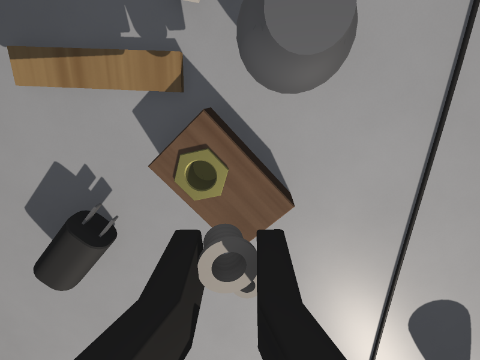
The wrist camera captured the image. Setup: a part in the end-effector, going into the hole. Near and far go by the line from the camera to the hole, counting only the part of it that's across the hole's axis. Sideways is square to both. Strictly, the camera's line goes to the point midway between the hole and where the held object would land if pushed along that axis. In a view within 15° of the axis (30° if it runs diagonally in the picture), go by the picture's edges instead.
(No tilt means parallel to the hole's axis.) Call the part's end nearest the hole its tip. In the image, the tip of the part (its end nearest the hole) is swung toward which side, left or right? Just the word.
left
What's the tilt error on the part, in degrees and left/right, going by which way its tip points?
13° left
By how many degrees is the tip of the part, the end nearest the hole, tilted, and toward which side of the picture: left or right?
13° to the left
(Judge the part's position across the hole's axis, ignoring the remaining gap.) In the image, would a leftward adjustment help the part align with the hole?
Yes
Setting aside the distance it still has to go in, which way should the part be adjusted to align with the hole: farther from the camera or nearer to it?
Nearer
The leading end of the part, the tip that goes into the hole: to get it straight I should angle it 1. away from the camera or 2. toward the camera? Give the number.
2
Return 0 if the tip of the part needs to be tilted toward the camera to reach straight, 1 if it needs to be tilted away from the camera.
0
